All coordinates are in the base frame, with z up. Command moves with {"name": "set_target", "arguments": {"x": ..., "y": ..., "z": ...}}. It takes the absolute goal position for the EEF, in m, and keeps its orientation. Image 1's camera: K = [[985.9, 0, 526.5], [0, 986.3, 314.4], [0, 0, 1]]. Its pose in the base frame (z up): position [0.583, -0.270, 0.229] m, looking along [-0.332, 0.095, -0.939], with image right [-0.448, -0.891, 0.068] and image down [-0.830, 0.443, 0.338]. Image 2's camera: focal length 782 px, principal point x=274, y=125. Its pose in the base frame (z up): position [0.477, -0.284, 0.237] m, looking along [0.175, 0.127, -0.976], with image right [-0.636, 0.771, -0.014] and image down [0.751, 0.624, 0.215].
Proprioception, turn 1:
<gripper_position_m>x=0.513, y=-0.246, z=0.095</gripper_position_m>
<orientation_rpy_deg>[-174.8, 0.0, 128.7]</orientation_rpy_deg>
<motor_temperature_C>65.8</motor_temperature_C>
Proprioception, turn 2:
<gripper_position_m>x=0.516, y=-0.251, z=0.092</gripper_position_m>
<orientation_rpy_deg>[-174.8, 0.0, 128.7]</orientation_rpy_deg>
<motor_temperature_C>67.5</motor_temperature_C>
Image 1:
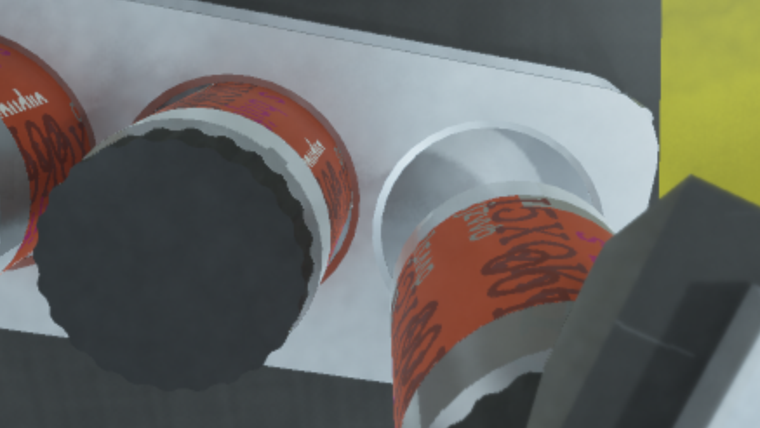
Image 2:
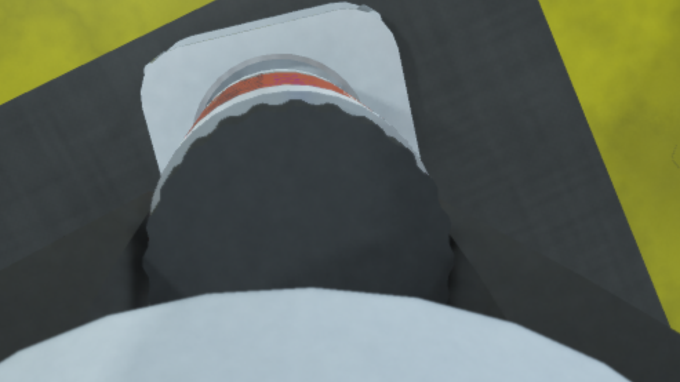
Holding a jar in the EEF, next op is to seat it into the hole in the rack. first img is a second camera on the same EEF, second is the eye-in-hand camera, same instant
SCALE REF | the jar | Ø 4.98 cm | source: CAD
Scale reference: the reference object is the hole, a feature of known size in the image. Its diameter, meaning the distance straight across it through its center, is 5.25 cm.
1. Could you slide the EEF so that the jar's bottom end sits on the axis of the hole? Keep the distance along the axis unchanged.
{"name": "set_target", "arguments": {"x": 0.519, "y": -0.249, "z": 0.092}}

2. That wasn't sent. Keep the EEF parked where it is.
{"name": "set_target", "arguments": {"x": 0.516, "y": -0.251, "z": 0.092}}

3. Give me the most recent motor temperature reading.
67.5 C
